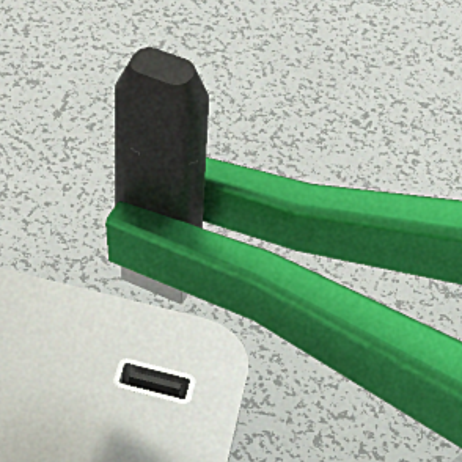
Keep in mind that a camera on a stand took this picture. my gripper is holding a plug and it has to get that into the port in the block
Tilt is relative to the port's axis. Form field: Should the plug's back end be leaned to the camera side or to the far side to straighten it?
The back end should be leaned 3° to the far side.

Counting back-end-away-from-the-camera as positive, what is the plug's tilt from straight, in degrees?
-3 degrees

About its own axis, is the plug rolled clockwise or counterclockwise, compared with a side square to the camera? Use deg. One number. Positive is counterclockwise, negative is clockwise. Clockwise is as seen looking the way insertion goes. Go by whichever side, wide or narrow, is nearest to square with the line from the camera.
-25

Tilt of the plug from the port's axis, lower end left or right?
right

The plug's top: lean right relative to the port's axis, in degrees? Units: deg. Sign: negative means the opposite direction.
-4

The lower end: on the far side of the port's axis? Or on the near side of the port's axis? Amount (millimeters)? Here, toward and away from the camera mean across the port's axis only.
2 mm to the far side

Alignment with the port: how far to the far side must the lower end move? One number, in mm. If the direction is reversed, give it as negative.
-2

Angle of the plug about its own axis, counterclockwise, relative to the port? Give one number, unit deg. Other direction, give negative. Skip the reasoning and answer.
-14

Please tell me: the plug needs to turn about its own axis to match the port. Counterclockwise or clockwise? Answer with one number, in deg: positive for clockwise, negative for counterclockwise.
-14

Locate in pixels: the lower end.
(156, 283)

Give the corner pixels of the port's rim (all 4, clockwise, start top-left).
(124, 362), (190, 379), (185, 400), (118, 383)

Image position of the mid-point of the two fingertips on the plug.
(135, 202)

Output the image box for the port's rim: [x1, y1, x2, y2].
[118, 362, 190, 400]

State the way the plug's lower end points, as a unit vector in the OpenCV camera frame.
[0.07, 0.72, 0.69]

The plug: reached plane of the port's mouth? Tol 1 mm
no

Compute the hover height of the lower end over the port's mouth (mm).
24

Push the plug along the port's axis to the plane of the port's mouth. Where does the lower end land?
(145, 369)
